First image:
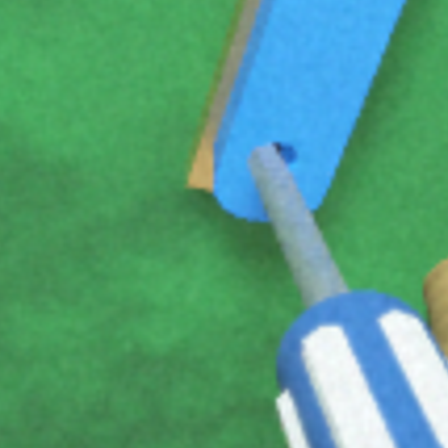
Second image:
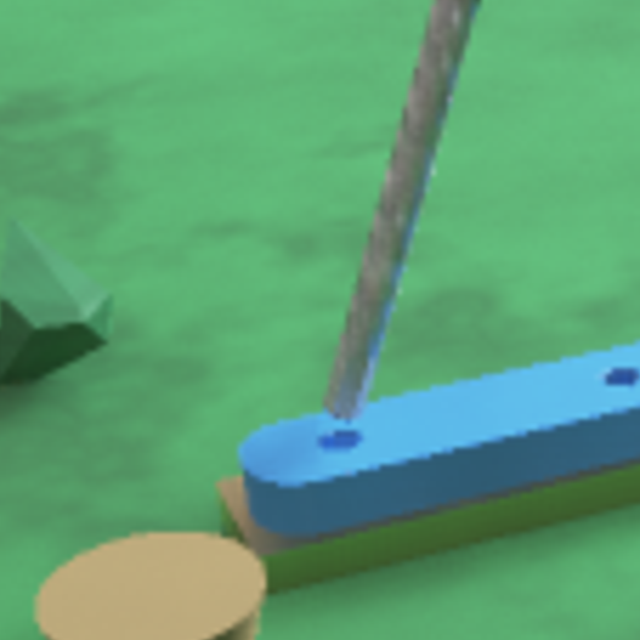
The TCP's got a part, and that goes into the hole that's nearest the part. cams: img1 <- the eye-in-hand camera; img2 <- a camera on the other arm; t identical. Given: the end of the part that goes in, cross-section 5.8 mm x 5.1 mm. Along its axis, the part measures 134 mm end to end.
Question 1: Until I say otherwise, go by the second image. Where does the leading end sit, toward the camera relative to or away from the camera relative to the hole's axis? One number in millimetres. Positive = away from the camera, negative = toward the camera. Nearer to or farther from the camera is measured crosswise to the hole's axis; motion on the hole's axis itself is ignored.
+3.1
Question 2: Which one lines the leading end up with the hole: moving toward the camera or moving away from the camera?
Toward
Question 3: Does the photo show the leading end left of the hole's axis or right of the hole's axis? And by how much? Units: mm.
Right, 0.6 mm
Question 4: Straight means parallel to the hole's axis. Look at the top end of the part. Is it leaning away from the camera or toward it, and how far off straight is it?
Away from the camera, 3.9 degrees
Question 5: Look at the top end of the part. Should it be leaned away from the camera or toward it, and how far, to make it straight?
Toward the camera, 3.9 degrees
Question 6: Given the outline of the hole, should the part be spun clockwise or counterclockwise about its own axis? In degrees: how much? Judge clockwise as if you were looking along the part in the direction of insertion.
Hard to tell from this view: somewhere between 21.0 deg clockwise and 11.0 deg counterclockwise. I'd look again from closer, or from another side.
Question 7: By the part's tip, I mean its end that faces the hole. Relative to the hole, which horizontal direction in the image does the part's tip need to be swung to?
Right
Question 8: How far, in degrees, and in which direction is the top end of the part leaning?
20.4° to the right
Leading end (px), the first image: (264, 159)
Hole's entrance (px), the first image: (278, 158)
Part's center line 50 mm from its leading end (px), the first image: (327, 300)
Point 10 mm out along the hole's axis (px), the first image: (282, 200)
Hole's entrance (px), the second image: (340, 440)
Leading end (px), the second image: (341, 413)
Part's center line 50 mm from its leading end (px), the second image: (436, 71)
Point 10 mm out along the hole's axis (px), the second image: (332, 376)
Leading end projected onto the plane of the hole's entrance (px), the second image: (343, 429)
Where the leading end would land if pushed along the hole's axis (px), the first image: (263, 149)
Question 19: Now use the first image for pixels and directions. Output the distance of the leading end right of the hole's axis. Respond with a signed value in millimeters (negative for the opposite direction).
-2.3
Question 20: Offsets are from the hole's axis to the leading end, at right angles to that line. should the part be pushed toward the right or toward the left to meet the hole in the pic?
toward the right
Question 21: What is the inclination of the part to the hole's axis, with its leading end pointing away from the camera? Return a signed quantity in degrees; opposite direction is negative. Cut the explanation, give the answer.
+19.4
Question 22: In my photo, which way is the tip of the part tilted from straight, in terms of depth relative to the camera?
Away from the camera
